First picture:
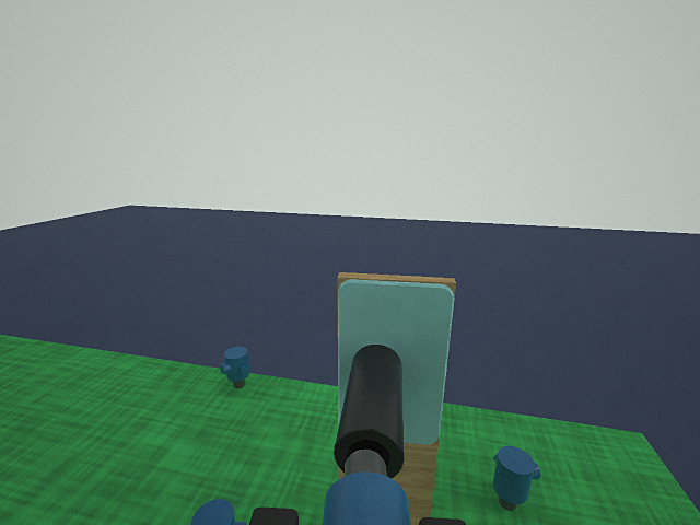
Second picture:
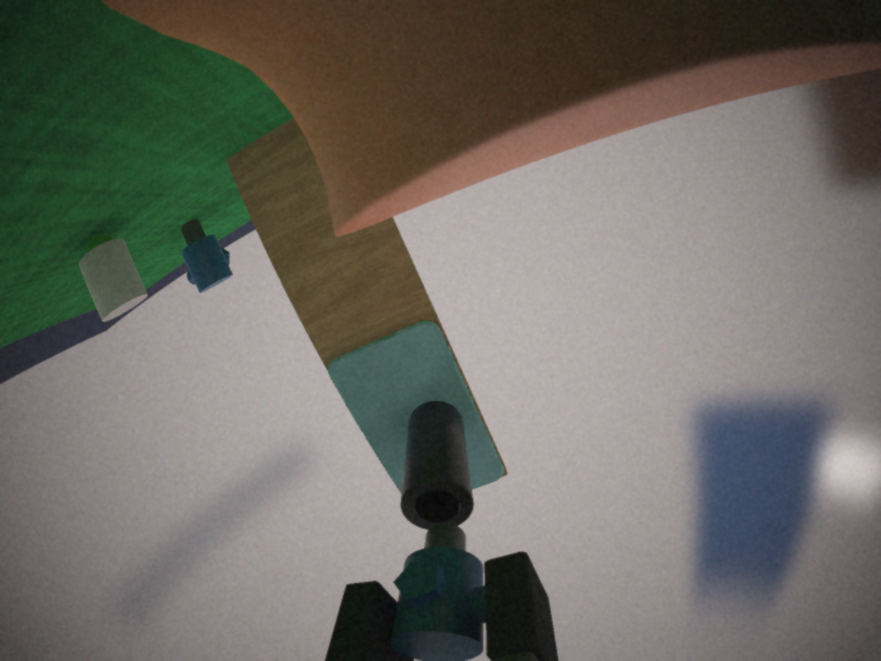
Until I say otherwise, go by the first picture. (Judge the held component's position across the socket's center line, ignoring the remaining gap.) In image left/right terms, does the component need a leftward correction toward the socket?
No
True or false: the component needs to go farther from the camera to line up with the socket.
True
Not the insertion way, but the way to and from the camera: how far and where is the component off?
4.6 mm too close to the camera
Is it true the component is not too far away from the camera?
Yes
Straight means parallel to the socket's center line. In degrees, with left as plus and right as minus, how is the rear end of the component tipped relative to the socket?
-6°
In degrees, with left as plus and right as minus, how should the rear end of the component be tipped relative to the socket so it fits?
+6°
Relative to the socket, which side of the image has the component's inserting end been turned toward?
Left
